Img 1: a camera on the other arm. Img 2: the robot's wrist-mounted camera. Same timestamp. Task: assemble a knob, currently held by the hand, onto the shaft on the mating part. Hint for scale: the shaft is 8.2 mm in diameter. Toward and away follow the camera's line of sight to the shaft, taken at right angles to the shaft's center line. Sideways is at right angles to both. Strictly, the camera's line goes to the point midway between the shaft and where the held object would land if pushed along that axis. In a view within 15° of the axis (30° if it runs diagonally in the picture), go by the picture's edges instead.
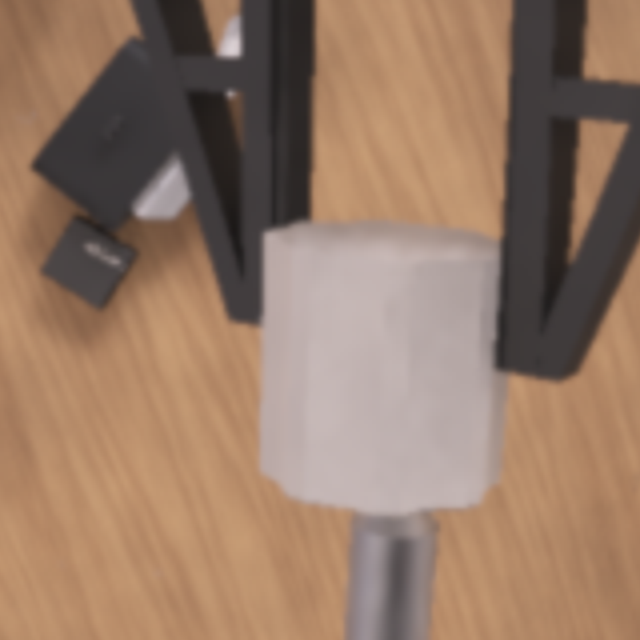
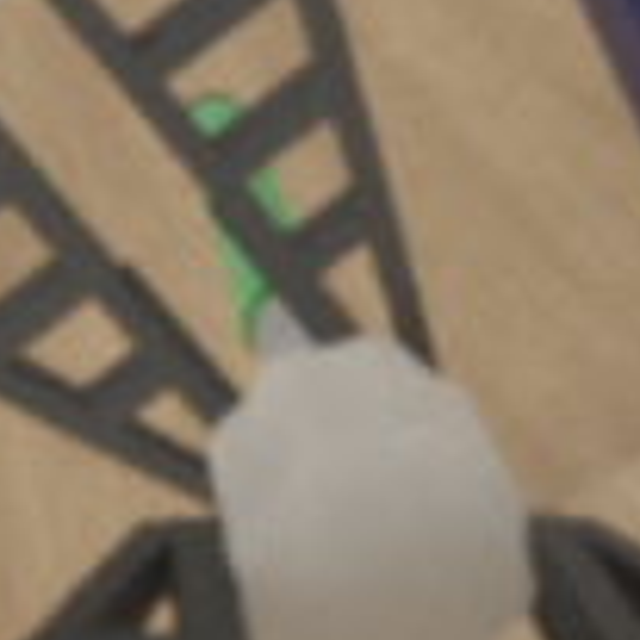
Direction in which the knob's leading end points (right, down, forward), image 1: [0.00, 0.91, 0.41]
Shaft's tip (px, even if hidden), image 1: (396, 505)
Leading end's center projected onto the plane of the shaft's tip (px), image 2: (335, 436)
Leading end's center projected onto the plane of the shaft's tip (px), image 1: (375, 547)
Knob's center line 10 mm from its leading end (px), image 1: (386, 356)
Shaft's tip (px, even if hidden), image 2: (377, 564)
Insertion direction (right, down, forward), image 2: [0.03, -0.26, 0.97]

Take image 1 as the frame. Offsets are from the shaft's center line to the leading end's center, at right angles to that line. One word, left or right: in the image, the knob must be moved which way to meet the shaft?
right

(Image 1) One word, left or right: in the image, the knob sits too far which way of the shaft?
left
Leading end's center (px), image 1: (379, 475)

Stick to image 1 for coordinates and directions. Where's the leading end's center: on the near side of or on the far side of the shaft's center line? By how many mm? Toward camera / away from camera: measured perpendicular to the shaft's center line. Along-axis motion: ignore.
10.8 mm to the near side

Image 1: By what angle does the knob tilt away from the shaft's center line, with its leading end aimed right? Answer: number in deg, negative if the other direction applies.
0
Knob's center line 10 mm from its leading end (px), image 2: (364, 517)
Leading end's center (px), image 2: (346, 466)
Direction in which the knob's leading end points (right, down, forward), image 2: [0.04, -0.25, 0.97]
